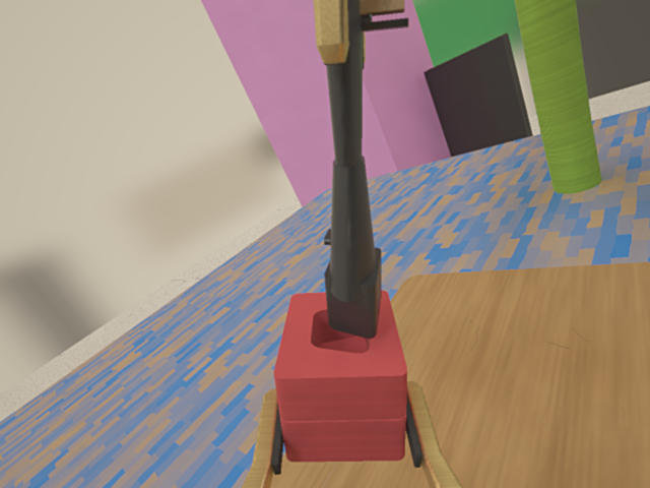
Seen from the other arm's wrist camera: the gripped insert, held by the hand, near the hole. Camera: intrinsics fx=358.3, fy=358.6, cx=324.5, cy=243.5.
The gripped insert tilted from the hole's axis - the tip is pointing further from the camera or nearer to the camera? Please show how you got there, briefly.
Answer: If it were straight, the gripped insert would be seen about 56° from end-on
It's seen about 54° from end-on
Its rear end leans 56 - 54 = 2° nearer to the camera, so its tip points further from the camera
=> further
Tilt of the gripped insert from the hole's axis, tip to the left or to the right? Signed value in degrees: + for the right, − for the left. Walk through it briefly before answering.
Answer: Tip at (355, 314)
50 mm back along its center line: (345, 77)
If it were straight, that would be at (346, 77)
The difference has a component of 1.6 px to the left
At about 5.68 px/mm, that's 1.6 / 5.68 = 0.3 mm
Its rear end leans asin(0.3 / 50) = 0° that way
=> 0
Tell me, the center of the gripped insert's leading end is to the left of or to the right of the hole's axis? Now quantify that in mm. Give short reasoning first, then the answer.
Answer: Tip at (355, 314), hole at (339, 326)
Gap along the axis ≈ 3.2 mm
Pushed straight in, it lands at (356, 325)
Its miss has a component of 16.5 px to the right
Scale that way ≈ 4.25 px/mm
Offset = 16.5 / 4.25 = 3.9 mm
=> 3.9 mm right
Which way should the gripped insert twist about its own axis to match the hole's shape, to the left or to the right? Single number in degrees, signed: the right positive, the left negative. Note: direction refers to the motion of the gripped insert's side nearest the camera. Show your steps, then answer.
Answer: Across its tip, its midline runs from (333, 312) to (378, 315)
Matched to the hole, that would run from (333, 315) to (378, 313)
So it's rolled about 10° to the left
=> +10
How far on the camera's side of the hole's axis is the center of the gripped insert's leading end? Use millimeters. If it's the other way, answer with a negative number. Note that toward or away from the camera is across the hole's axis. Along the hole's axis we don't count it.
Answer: -0.2
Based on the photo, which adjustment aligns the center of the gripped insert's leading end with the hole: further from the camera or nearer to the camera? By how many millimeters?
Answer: 0.2 mm nearer
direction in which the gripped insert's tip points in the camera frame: [0.07, 0.90, 0.42]
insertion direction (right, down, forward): [0.06, 0.92, 0.38]
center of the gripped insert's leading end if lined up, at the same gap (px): (338, 315)
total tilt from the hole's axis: 3°
